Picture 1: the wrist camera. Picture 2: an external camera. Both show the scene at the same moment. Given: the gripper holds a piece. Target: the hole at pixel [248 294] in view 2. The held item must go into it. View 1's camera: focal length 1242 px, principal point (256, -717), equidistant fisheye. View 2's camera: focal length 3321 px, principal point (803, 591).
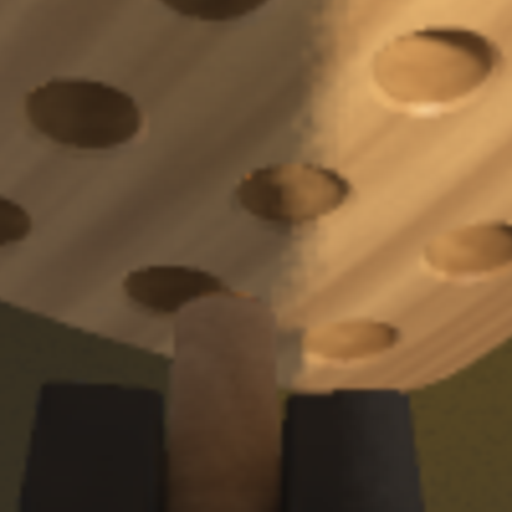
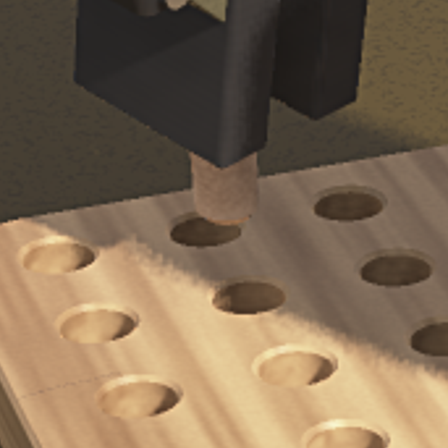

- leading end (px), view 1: (226, 307)
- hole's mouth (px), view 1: (292, 199)
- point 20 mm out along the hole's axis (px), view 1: (297, 394)
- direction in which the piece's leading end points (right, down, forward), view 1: [0.00, -0.20, 0.98]
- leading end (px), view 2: (228, 214)
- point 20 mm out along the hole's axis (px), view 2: (237, 153)
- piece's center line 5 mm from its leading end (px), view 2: (225, 179)
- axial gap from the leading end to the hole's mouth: 6.9 mm
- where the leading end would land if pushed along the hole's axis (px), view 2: (232, 261)
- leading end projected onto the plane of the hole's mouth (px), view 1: (228, 245)
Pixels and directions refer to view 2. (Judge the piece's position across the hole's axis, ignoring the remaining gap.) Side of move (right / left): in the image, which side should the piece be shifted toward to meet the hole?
Right
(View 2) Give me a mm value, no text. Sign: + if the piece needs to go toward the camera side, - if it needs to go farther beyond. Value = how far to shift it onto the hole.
9.2
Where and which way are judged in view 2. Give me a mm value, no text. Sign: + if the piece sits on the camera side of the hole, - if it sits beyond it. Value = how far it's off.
-9.2
